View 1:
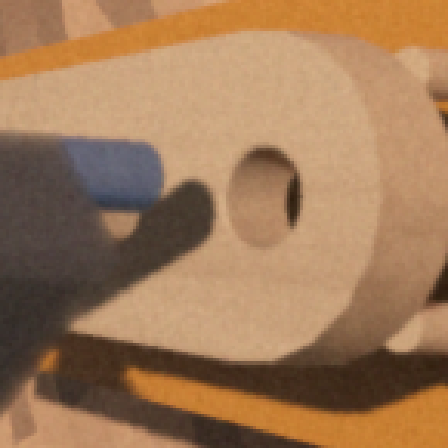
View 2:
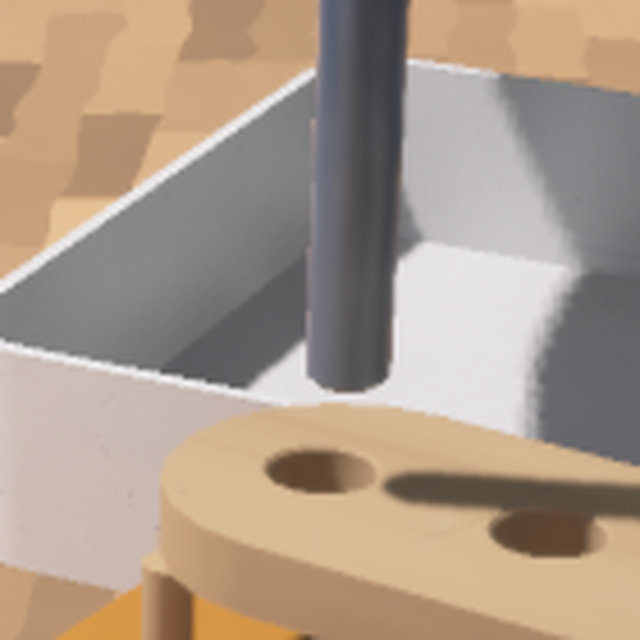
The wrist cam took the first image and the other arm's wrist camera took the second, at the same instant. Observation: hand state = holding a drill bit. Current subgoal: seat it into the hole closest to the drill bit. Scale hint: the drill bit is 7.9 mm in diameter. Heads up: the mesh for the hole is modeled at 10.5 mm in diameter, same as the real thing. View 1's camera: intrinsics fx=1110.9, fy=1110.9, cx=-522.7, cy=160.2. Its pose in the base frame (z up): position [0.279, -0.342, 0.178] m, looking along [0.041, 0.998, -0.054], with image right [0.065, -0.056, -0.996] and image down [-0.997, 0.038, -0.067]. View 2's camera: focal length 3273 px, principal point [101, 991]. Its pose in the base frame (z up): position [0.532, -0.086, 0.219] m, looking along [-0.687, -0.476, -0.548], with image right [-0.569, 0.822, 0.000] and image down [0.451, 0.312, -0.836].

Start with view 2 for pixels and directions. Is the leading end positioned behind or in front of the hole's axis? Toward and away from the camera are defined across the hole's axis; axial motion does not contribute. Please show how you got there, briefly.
View 2: leading end at [347, 379], hole at [322, 469]
View 1: leading end at [144, 178], hole at [258, 197]
Let g be the gap along the axis, d the offset away from view 2's camera, and s the offset to the right in view 2
s ≈ 2.0 mm
In view 2 it looks 8.2 mm out along the axis: 0.91 g + 0.41 d = 8.2
In view 1 it looks -1.3 mm across the axis (down is positive): 0.83 d + 0.55 s = -1.3
Solving: g = 10.3 mm, d = -2.9 mm
Answer: In front

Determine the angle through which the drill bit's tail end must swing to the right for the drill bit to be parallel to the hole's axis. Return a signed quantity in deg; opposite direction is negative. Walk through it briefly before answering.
Leading end at [347, 379]
30 mm back along its center line: [362, 56]
If it were straight, that would be at [362, 56]
The difference has a component of 0.0 px to the right
At about 11.52 px/mm, that's 0.0 / 11.52 = 0.0 mm
Its tail end leans asin(0.0 / 30) = 0° that way
Answer: 0
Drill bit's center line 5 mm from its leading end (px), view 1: [99, 174]
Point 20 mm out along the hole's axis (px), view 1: [72, 185]
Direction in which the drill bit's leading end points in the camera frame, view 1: [1.00, 0.07, 0.05]
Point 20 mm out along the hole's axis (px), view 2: [330, 266]
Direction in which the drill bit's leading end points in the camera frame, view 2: [0.00, 0.84, 0.55]
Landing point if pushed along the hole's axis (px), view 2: [343, 482]
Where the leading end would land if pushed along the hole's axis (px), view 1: [237, 184]
